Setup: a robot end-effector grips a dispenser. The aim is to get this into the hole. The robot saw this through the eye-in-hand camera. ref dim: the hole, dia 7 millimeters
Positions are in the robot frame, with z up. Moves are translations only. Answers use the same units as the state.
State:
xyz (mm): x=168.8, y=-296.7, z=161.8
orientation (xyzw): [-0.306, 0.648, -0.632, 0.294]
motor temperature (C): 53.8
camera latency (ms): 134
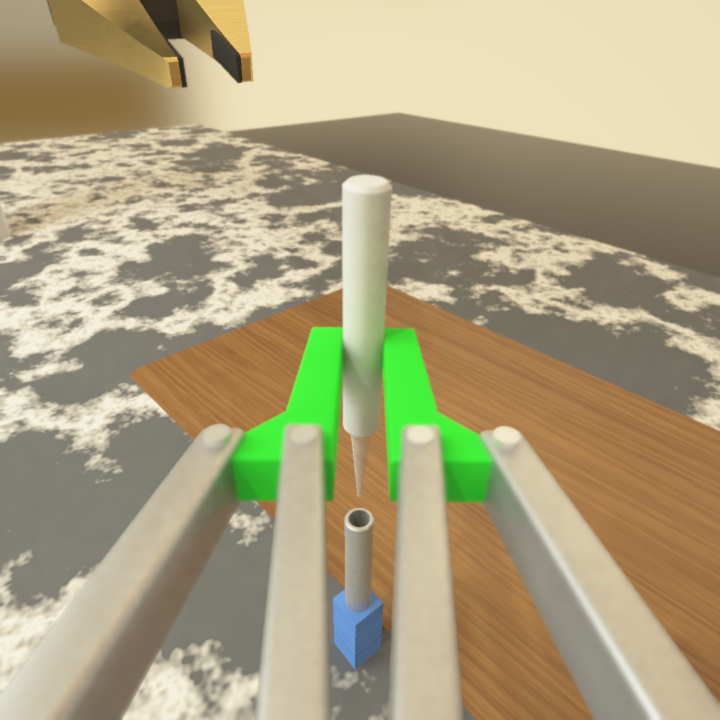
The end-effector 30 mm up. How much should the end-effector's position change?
x=0.0, y=0.0, z=30.0
